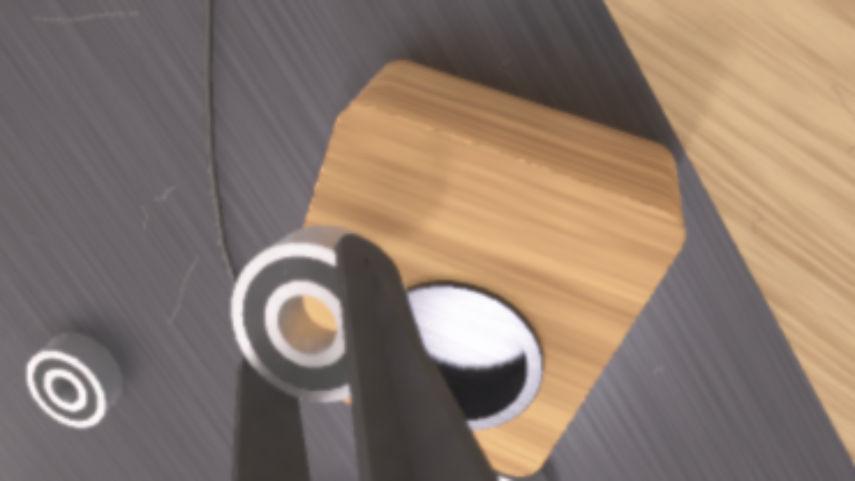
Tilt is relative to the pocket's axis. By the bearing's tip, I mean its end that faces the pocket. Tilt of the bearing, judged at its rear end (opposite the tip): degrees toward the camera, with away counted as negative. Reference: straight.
7°

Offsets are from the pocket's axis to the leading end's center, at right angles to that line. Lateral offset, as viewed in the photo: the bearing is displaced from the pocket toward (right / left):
Left

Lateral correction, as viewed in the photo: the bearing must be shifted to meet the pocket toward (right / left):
Right

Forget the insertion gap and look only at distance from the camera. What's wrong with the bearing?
Too close to the camera.

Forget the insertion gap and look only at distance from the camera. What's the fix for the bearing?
Move it away from the camera.

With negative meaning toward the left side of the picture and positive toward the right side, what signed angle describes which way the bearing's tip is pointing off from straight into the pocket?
+7°
